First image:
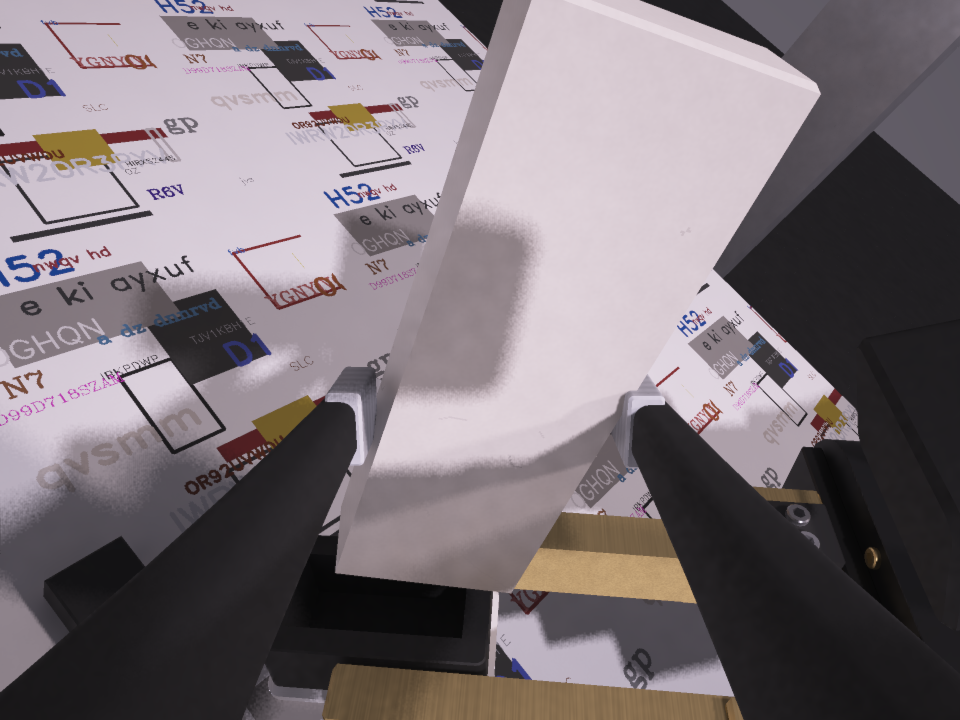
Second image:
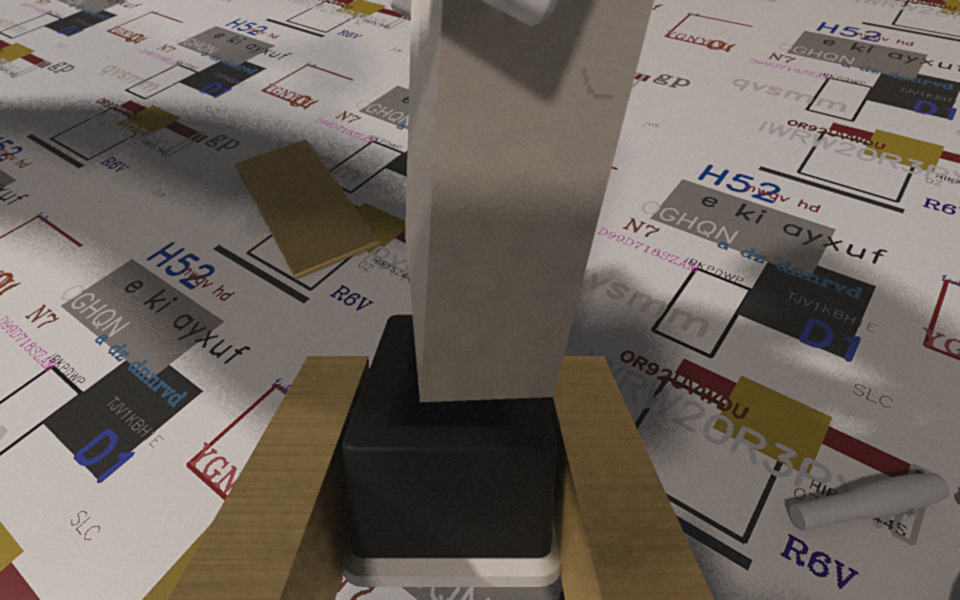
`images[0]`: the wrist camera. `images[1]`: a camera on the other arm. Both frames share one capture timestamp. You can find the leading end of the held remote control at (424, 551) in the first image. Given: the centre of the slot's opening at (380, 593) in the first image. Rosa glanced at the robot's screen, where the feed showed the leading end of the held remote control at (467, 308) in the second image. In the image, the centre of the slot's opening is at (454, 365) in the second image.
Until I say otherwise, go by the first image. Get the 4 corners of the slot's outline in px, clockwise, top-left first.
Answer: (306, 553), (469, 563), (461, 638), (285, 626)
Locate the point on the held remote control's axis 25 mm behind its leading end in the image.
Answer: (459, 475)
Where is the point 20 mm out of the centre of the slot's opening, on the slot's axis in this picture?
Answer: (370, 544)
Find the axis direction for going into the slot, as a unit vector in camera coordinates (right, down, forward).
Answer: [0.01, 0.74, 0.67]
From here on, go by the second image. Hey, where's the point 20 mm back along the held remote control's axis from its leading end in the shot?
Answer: (481, 186)
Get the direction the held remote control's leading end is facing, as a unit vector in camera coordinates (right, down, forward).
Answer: [-0.09, 0.78, 0.62]
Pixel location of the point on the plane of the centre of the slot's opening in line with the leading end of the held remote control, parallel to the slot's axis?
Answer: (468, 395)
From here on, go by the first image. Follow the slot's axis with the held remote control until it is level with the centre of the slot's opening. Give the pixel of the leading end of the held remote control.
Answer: (428, 587)
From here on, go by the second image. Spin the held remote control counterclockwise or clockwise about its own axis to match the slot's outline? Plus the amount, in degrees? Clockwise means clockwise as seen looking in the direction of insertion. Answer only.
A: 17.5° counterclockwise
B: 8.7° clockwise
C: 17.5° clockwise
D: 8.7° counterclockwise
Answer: B
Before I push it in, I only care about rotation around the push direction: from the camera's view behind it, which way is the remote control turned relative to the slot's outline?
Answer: Counterclockwise
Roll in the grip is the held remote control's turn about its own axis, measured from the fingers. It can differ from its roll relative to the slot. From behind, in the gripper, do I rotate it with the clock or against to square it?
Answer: with
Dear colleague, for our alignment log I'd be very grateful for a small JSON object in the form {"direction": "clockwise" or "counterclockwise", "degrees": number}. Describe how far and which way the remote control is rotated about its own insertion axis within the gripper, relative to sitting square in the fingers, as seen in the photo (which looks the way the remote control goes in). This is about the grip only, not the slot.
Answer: {"direction": "counterclockwise", "degrees": 6.2}
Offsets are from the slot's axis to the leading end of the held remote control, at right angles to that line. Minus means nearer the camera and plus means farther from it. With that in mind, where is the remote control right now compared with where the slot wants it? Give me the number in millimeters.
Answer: -10.7 mm
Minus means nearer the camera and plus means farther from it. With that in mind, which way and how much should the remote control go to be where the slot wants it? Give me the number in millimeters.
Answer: +10.7 mm
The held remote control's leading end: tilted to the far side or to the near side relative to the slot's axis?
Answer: Far side
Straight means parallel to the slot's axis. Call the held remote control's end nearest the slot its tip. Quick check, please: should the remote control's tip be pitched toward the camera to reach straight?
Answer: Yes
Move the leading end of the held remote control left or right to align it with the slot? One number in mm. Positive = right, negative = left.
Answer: -2.2
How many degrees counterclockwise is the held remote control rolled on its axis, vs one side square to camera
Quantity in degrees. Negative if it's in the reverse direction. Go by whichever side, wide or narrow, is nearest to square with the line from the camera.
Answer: 11.4
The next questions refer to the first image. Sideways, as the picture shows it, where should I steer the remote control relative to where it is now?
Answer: Further left
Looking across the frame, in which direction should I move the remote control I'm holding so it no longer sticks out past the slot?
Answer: To the left.
